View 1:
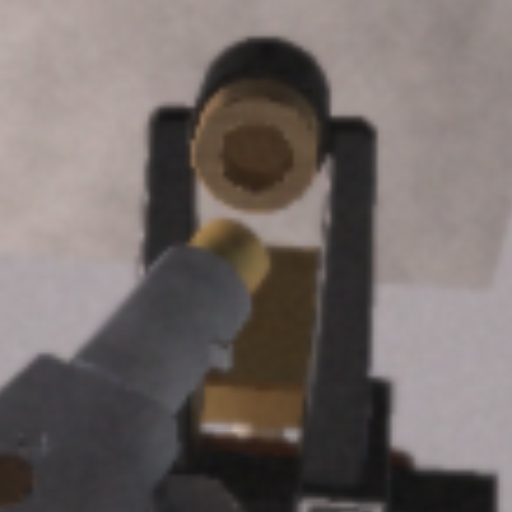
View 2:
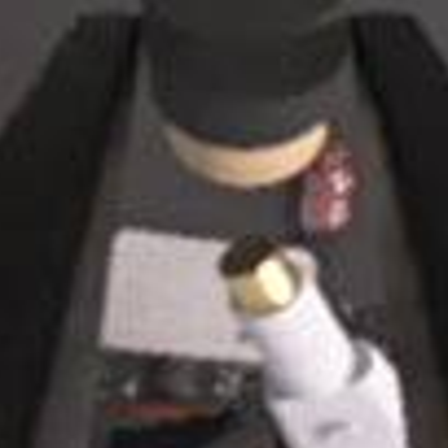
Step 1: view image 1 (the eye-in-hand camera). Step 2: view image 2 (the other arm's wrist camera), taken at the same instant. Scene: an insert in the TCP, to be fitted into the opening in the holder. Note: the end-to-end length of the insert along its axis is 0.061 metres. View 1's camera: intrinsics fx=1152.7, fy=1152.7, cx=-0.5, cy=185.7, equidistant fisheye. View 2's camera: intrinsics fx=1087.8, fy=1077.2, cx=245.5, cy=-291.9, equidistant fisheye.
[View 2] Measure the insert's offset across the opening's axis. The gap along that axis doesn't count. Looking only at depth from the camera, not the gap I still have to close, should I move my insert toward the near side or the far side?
Toward the near side.
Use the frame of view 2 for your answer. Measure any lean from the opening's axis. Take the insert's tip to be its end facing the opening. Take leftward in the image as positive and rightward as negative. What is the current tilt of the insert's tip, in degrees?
24°
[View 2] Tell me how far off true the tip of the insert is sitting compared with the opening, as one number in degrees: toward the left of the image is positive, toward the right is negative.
24°
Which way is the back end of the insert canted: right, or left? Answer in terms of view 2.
It's canted right.
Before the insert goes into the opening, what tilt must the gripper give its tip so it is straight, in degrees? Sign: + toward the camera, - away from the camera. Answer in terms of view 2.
+17°
